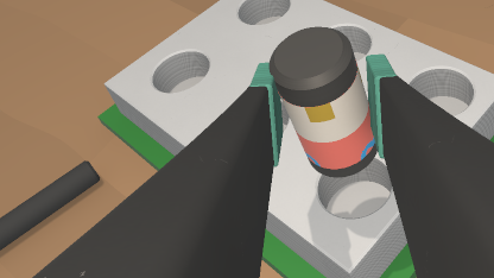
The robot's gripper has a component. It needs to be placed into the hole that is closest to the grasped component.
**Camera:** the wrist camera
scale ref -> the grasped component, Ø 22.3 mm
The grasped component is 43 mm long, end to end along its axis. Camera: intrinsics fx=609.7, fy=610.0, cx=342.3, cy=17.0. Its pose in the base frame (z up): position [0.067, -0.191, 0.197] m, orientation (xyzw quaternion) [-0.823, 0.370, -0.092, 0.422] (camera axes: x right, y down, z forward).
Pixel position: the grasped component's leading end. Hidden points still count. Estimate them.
(344, 149)

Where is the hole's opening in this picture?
(354, 183)

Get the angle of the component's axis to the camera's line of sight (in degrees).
37

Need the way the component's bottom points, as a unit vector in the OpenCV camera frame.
[0.22, 0.72, 0.66]

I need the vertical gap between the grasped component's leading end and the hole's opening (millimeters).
25

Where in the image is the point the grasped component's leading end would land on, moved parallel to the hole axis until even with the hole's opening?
(356, 196)

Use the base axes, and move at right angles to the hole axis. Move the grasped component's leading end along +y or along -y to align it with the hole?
+y

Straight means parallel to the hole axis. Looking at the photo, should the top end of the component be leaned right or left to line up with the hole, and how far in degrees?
Right, 4°

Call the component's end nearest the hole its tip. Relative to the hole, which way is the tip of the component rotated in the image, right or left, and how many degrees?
Right, 4 degrees

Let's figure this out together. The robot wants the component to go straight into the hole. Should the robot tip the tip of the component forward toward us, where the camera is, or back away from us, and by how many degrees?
Forward toward us, 2 degrees.

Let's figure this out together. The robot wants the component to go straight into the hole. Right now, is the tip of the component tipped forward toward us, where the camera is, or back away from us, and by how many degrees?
Back away from us, 2 degrees.

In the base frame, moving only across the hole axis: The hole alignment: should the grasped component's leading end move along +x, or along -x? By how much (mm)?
3 mm +x

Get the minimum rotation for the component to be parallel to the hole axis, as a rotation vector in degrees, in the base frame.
[0, 4, 0]

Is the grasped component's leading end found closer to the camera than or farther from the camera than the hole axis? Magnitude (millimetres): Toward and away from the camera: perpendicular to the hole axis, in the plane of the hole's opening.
5 mm closer

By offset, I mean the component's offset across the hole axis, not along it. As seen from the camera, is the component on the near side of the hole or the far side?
near

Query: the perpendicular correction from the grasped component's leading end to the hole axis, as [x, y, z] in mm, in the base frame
[3.2, 4.2, 0.0]

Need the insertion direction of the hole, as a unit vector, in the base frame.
[0.00, 0.00, -1.00]

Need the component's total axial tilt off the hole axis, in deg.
4
